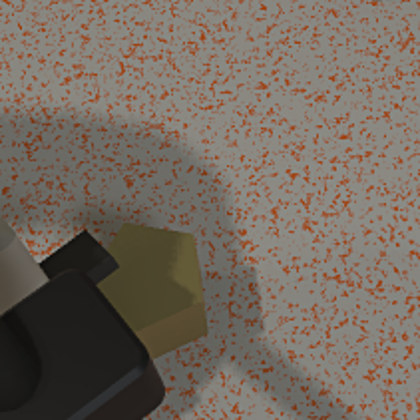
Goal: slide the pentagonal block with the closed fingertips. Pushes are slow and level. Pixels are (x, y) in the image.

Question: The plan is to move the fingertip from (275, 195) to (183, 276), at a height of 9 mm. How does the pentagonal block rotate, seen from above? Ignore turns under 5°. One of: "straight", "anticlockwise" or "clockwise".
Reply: straight
